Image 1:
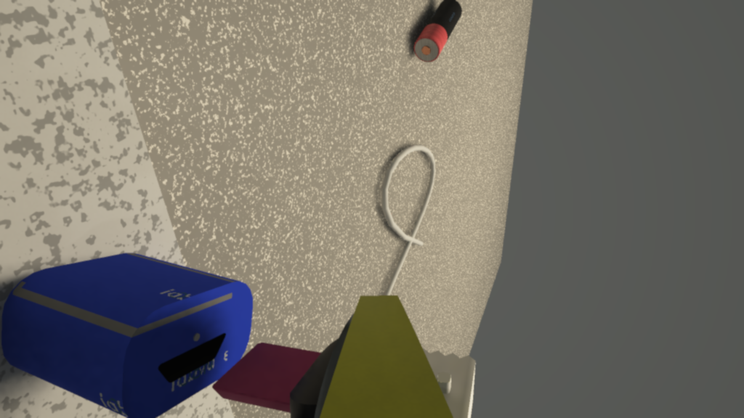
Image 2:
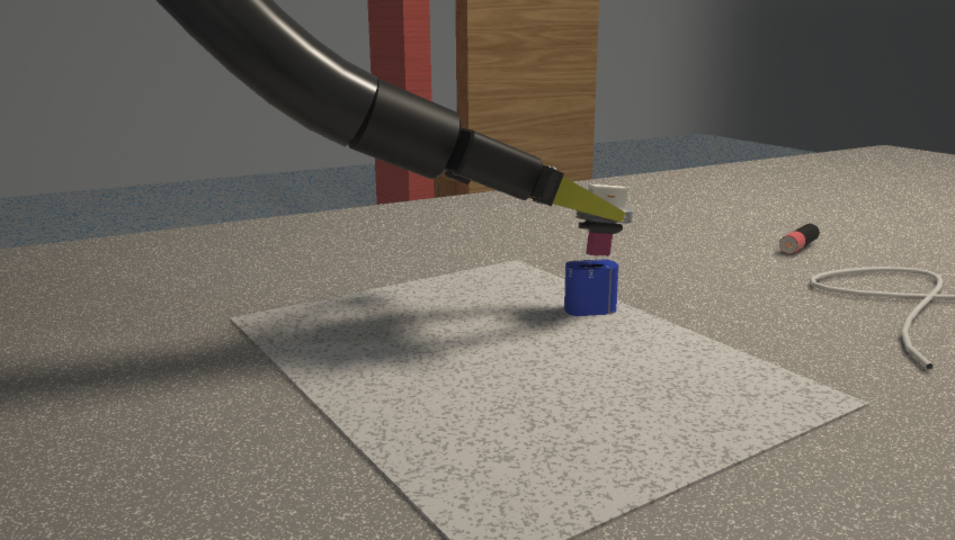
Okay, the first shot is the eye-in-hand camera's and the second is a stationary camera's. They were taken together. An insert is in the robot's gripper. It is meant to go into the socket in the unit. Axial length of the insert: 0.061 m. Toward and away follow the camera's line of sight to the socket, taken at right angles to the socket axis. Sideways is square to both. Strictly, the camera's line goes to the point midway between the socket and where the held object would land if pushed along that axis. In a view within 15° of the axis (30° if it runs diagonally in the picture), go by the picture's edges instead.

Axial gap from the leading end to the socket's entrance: 10.2 mm
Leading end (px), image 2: (599, 255)
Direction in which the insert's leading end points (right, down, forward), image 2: [-0.09, 0.97, 0.21]
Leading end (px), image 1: (237, 371)
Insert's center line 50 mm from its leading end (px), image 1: (424, 408)
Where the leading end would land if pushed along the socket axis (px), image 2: (598, 266)
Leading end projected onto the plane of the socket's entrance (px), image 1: (207, 360)
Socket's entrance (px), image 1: (194, 358)
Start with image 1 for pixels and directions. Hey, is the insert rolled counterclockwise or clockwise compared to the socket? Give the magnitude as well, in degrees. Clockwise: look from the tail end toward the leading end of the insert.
Counterclockwise, 6.1°
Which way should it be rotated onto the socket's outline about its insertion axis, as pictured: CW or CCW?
CW
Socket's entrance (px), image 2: (592, 265)
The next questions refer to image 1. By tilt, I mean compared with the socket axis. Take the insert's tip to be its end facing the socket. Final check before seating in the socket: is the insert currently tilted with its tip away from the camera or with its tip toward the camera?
It is tilted with its tip 3.0° toward the camera.
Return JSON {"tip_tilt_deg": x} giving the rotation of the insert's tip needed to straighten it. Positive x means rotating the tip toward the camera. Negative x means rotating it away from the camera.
{"tip_tilt_deg": -3.0}
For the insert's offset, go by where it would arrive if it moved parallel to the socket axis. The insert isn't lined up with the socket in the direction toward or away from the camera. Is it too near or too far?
Too far
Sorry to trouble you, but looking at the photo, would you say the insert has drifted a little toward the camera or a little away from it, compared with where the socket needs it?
away
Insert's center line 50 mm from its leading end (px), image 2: (606, 198)
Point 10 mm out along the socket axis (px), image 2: (592, 254)
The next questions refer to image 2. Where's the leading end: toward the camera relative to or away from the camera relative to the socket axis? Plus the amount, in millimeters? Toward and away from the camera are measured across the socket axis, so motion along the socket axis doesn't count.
Toward, 1.0 mm
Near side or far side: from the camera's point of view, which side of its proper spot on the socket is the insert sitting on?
Near side
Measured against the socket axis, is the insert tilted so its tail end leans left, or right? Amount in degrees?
Right, 4.8°
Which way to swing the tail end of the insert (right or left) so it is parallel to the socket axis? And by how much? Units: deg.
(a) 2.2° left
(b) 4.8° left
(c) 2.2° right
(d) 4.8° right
b
